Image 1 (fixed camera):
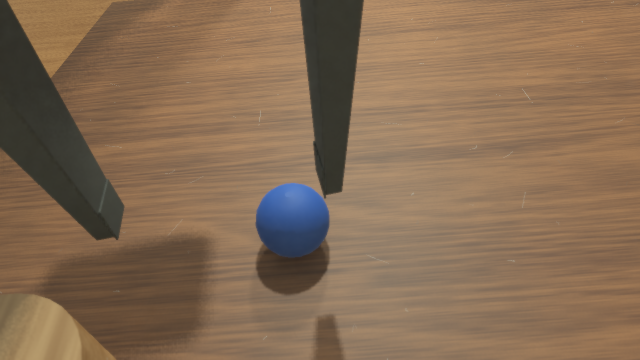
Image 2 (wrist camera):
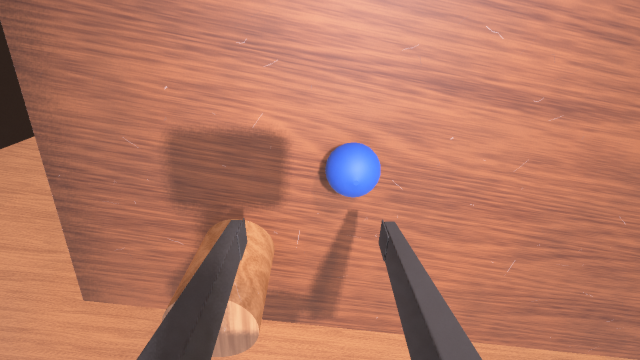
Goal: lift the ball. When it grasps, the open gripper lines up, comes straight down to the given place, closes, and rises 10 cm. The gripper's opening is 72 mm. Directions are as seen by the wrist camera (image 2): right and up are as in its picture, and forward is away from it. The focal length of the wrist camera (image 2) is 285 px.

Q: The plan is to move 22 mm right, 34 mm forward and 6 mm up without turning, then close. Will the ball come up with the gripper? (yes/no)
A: no

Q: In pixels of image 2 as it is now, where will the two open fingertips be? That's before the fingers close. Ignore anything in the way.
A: (292, 212) and (401, 213)
